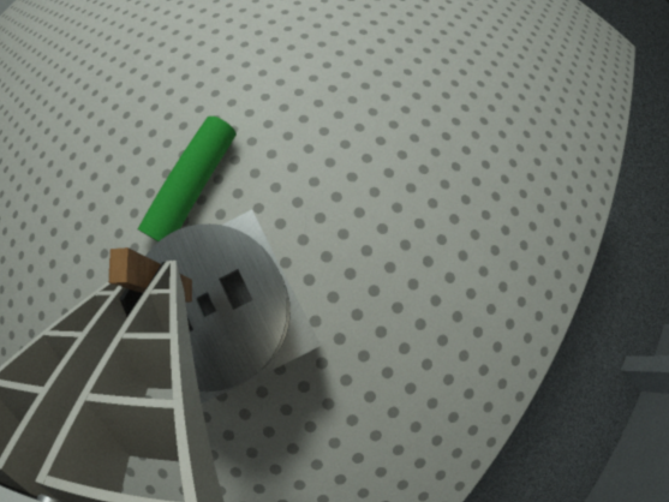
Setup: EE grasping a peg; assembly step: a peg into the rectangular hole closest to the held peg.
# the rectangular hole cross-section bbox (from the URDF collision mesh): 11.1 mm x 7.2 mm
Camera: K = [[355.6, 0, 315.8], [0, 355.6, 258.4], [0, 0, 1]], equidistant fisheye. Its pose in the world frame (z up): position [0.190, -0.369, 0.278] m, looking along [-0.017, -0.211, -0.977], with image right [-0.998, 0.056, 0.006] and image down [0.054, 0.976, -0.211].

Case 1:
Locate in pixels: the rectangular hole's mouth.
(205, 304)

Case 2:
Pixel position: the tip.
(185, 291)

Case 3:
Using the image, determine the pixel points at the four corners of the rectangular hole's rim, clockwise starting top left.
(196, 298), (207, 292), (215, 310), (204, 316)

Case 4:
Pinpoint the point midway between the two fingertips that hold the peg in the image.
(158, 276)

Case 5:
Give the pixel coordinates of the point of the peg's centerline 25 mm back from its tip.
(164, 283)

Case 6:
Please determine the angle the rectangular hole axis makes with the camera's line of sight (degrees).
18

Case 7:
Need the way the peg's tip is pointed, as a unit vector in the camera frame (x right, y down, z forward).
[-0.01, 0.21, 0.98]

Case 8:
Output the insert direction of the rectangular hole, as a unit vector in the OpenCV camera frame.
[-0.01, 0.21, 0.98]

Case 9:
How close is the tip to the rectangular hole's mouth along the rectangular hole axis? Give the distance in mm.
27 mm

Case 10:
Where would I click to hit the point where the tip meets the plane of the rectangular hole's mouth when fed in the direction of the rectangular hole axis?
(202, 297)

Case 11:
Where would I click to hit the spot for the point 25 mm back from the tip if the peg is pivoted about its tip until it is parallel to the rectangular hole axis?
(164, 283)

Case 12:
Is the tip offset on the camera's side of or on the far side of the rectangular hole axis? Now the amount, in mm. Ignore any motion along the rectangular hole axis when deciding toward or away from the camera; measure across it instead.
3 mm to the far side

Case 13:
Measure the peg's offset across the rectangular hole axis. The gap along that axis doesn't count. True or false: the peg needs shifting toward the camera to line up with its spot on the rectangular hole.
True

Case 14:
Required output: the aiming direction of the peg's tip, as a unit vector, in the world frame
[0.00, 0.00, -1.00]

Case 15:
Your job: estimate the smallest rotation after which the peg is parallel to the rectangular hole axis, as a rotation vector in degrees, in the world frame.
[0, 0, 0]

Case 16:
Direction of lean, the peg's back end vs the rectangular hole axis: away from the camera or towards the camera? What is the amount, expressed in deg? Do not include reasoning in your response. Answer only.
0°

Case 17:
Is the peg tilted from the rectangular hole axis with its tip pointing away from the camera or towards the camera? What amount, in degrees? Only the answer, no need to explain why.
0°

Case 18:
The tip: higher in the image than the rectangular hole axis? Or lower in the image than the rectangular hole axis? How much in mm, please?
3 mm higher

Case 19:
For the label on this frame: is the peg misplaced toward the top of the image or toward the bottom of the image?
Top

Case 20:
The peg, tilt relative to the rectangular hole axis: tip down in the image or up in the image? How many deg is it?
0°

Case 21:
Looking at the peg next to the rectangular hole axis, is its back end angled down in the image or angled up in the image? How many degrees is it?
0°

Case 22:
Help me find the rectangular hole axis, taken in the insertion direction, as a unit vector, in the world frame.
[0.00, 0.00, -1.00]

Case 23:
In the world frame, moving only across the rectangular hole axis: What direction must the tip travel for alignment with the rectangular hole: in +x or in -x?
-x

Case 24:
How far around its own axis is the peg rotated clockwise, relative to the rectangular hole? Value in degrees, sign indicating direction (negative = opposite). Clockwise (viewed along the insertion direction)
24

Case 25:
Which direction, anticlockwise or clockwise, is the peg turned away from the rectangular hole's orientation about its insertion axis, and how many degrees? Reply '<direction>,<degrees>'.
clockwise,24

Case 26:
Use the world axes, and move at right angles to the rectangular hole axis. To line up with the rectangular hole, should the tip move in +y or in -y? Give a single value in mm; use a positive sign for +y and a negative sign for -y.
4
